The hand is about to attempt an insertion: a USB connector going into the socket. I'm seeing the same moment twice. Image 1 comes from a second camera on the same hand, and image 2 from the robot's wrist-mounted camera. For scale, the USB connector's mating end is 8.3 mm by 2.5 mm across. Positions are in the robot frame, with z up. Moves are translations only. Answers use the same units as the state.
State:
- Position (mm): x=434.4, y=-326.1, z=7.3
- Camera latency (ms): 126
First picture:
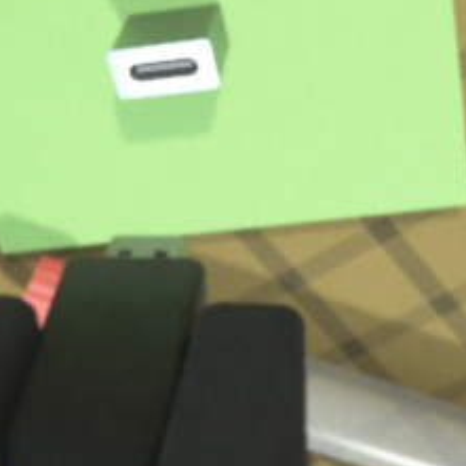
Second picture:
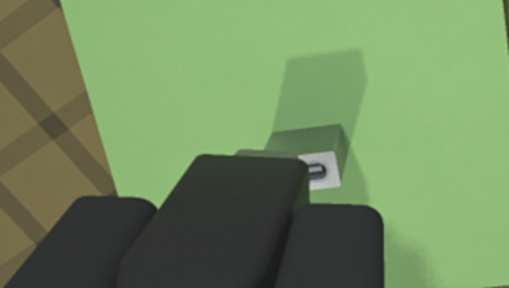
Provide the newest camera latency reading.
126 ms
